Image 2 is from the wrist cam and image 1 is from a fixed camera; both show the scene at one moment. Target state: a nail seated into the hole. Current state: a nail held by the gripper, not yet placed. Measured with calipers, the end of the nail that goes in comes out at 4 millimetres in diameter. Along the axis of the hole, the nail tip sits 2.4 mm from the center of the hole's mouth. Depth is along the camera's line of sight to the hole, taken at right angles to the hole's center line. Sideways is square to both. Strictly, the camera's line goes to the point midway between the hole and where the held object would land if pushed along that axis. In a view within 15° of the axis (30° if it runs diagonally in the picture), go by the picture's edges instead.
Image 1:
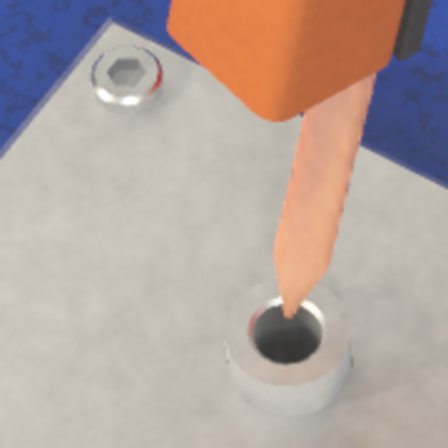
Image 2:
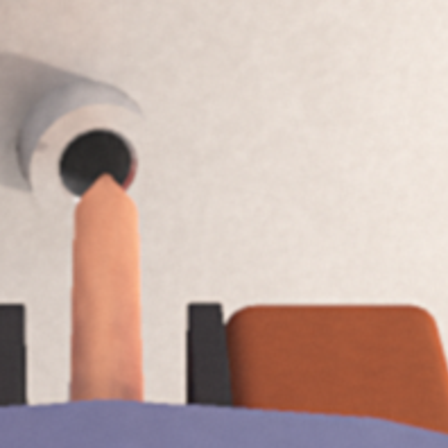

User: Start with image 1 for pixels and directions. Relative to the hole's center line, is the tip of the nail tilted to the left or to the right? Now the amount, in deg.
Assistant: 12 degrees left
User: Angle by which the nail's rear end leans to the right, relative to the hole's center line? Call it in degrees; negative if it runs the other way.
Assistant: +12
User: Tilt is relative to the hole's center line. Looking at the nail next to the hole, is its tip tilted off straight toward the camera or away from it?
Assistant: Its tip is tilted off toward the camera.
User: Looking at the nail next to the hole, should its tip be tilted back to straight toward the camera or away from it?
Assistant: Its tip should be tilted back away from the camera.
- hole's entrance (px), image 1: [287, 330]
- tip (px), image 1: [288, 314]
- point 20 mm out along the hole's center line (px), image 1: [275, 162]
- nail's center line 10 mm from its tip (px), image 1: [311, 215]
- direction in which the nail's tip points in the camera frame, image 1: [-0.13, 0.81, 0.57]
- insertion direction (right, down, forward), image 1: [0.07, 0.72, 0.69]
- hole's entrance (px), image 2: [96, 167]
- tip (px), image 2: [105, 178]
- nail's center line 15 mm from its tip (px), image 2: [106, 281]
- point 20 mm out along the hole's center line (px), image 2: [180, 306]
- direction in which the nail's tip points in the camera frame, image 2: [-0.01, -0.46, 0.89]
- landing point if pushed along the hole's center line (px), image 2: [96, 163]
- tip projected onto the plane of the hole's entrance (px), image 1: [289, 333]
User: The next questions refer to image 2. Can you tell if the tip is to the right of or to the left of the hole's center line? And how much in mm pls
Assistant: 0 mm
